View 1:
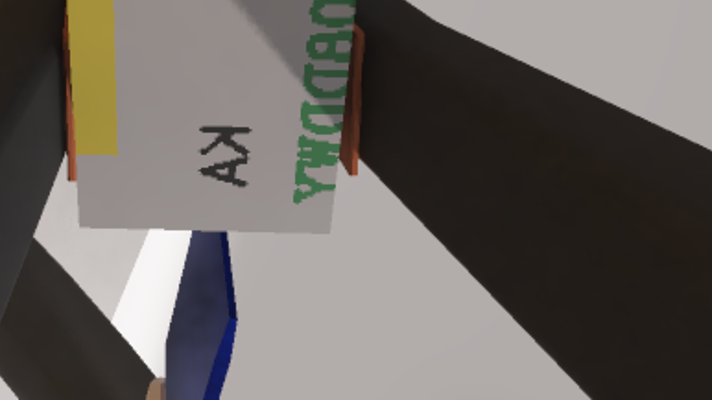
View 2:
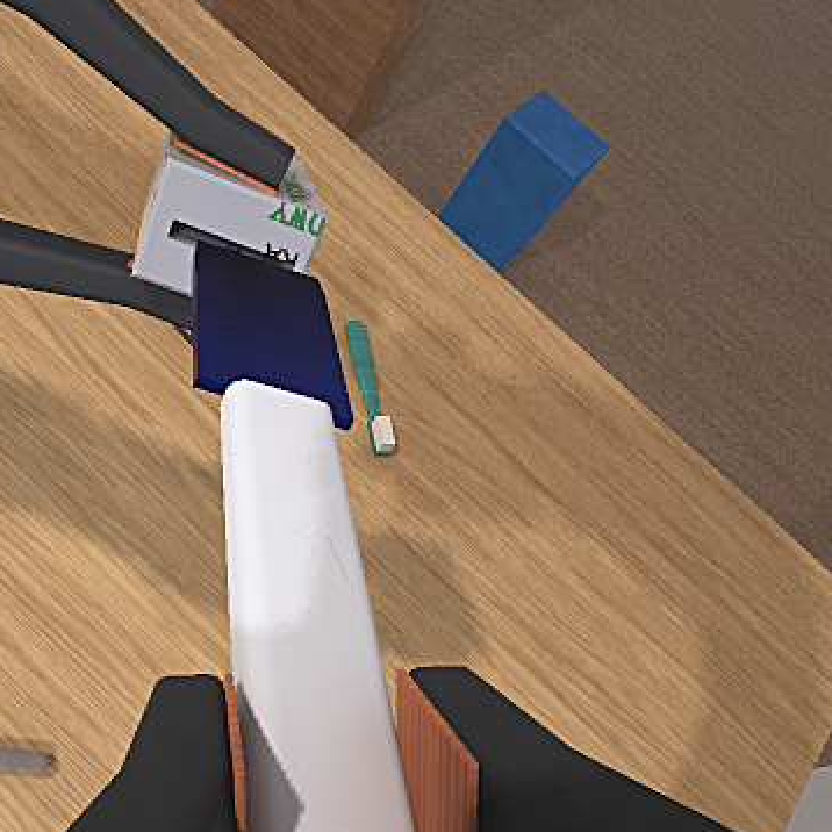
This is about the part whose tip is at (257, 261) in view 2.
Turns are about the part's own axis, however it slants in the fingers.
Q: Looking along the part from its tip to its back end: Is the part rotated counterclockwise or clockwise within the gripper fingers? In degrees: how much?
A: 20° counterclockwise
